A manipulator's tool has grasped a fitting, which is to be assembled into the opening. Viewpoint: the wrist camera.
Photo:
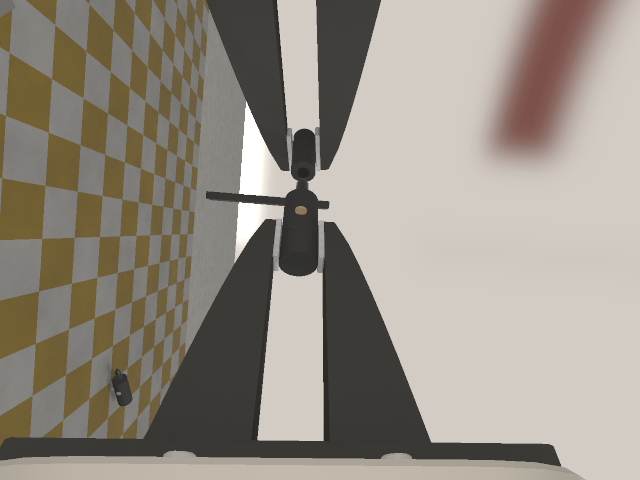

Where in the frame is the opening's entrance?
(303, 172)

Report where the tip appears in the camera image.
(302, 180)

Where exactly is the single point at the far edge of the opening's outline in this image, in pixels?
(302, 178)

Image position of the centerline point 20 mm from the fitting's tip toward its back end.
(300, 217)

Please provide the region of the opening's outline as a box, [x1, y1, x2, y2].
[296, 167, 309, 178]

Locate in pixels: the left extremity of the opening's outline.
(296, 172)

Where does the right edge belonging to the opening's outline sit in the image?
(309, 173)

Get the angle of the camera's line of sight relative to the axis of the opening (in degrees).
37.2

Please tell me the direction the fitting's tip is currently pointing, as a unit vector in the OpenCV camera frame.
[0.00, -0.73, 0.68]

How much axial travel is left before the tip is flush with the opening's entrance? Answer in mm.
1.3 mm

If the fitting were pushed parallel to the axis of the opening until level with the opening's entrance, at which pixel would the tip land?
(302, 178)

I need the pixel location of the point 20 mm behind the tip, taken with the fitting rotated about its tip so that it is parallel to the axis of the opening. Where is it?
(301, 217)

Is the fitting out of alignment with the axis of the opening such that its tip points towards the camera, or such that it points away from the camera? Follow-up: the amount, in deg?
0.8° away

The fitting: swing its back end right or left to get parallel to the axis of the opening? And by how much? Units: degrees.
0.3° right

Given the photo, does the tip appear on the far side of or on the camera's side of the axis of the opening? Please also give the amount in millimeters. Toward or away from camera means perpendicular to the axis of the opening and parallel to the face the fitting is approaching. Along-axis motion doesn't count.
2.6 mm to the far side
